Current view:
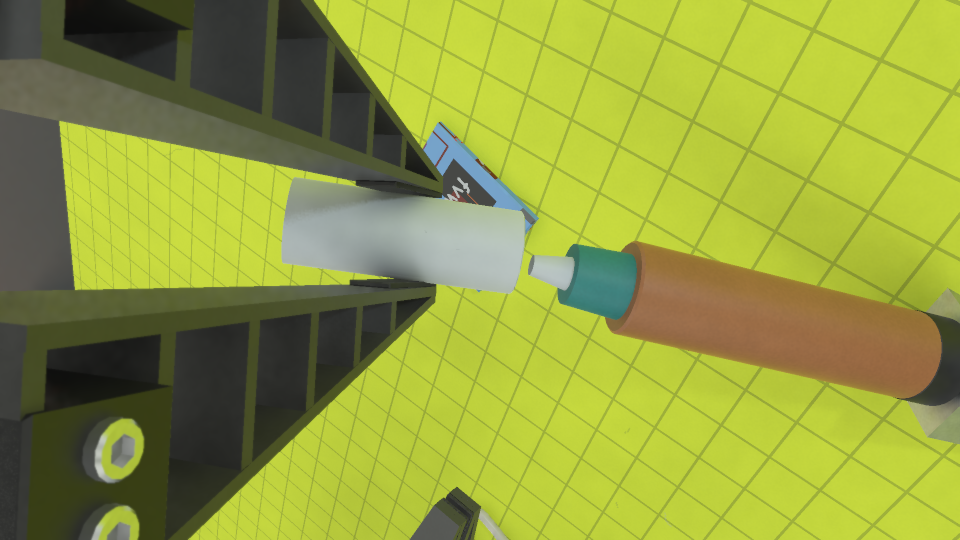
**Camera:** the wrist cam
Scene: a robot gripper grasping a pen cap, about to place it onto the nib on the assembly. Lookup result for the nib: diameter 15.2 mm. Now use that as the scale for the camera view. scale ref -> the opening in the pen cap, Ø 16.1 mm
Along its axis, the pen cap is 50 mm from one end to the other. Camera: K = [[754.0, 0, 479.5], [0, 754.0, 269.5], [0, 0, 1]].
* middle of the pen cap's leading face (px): [515, 252]
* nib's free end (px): [531, 265]
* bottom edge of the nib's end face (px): [528, 275]
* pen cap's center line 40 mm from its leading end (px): [336, 226]
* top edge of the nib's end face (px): [533, 254]
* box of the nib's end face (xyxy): [527, 254, 534, 275]
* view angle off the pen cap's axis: 80°
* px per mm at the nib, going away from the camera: 1.1
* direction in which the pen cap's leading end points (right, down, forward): [0.98, 0.14, 0.14]
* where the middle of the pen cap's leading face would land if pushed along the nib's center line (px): [528, 255]
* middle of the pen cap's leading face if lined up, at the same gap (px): [518, 261]
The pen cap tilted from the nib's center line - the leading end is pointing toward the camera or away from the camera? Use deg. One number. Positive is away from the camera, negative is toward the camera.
-1
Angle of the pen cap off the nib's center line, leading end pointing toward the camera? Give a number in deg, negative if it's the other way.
1
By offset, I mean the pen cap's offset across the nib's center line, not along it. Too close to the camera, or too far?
Too far.
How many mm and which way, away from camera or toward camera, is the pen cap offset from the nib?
5 mm away from the camera.
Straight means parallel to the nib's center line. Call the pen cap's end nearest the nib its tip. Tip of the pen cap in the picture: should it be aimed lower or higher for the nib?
lower
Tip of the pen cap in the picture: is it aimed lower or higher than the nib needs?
higher
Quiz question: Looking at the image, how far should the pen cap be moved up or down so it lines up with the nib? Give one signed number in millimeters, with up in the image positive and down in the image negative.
-2 mm
